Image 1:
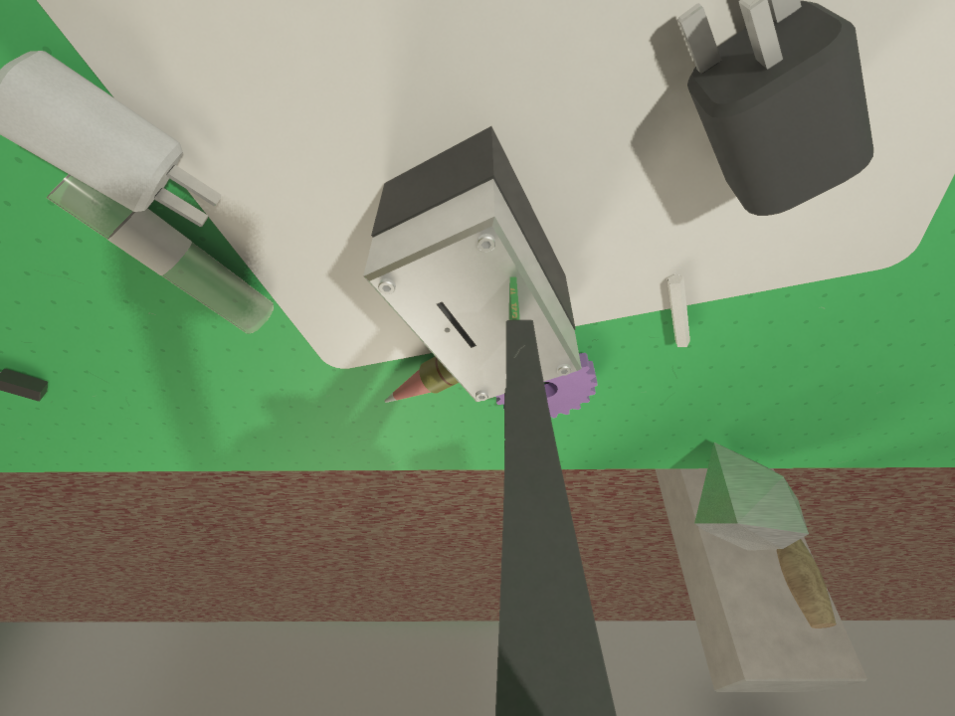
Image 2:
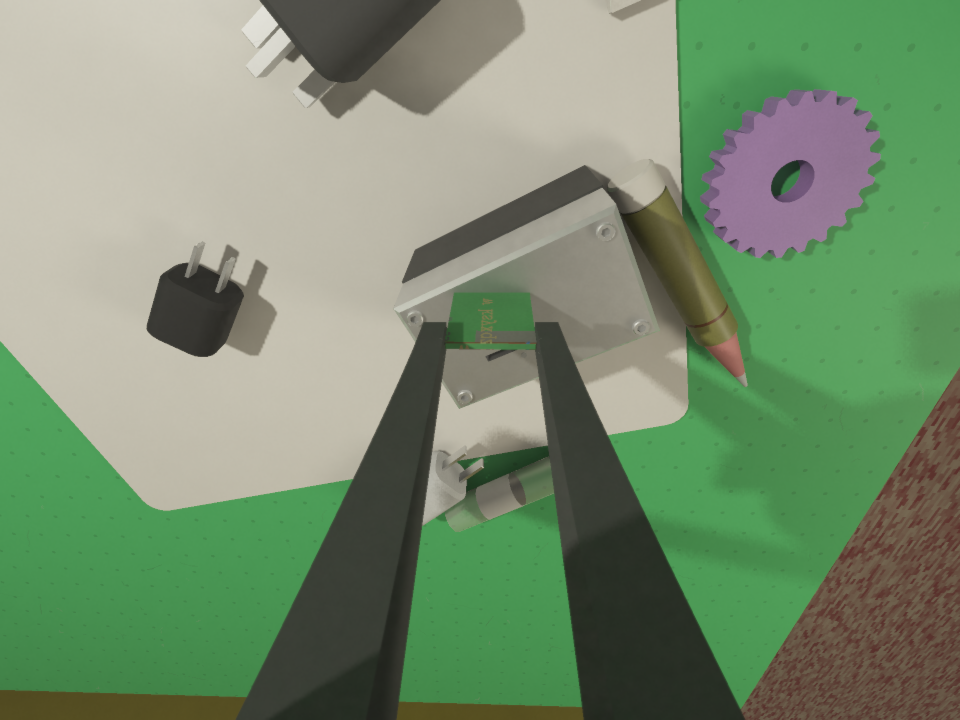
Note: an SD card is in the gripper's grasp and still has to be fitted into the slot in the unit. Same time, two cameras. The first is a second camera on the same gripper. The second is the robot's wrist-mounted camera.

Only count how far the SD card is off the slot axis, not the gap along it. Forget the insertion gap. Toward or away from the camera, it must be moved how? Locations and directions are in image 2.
Away from the camera
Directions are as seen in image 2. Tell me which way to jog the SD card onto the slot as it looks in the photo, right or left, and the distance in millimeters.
Right, 8.1 millimeters
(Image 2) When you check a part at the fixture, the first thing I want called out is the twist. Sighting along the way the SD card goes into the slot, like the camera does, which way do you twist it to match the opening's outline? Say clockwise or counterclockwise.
counterclockwise
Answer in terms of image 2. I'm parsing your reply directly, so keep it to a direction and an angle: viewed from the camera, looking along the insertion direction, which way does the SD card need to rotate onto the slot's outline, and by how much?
counterclockwise 26°
